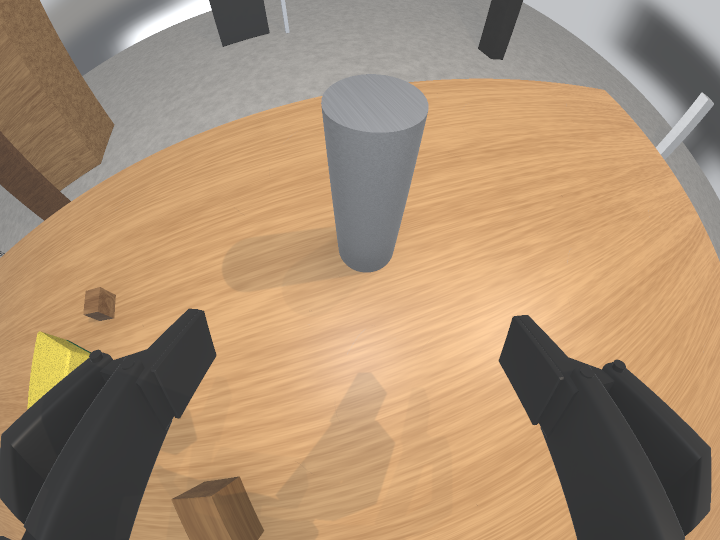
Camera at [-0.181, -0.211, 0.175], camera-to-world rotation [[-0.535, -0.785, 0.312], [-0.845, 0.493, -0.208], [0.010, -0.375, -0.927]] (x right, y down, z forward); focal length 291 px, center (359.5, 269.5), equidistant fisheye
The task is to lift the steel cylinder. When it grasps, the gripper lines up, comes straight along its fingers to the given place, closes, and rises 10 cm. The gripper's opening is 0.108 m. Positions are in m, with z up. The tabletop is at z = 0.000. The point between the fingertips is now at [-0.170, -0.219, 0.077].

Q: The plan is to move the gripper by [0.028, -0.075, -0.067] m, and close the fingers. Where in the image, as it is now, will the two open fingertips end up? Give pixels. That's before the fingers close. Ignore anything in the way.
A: [348, 254] and [507, 258]

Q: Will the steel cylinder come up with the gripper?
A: No.

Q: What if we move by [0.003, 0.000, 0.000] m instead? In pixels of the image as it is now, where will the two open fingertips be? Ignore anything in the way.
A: [207, 326] and [500, 332]

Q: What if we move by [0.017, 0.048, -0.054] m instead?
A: [179, 362] and [365, 379]
